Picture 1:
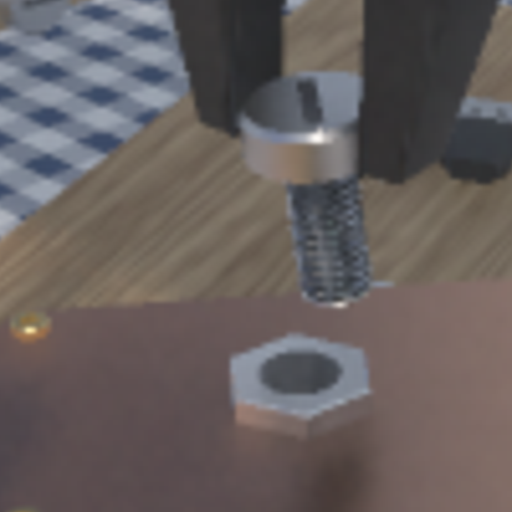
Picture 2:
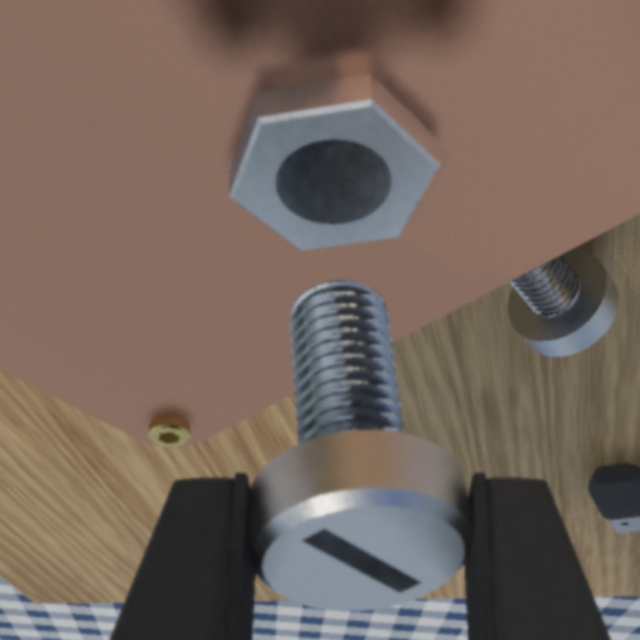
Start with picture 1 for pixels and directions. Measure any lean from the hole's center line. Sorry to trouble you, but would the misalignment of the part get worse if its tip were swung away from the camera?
Yes
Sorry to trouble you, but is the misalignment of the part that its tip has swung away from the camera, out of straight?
Yes
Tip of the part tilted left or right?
Right
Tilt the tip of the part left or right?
Left
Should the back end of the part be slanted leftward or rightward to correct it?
It should be slanted rightward.
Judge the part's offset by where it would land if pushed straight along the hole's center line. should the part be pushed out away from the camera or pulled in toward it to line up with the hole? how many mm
pulled in toward the camera, 7.8 mm
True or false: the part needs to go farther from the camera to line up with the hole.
False
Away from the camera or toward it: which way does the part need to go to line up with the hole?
toward
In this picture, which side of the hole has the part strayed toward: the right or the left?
It has strayed toward the right.
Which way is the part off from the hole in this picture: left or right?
right
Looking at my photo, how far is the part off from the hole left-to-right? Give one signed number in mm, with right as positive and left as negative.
+5.5 mm
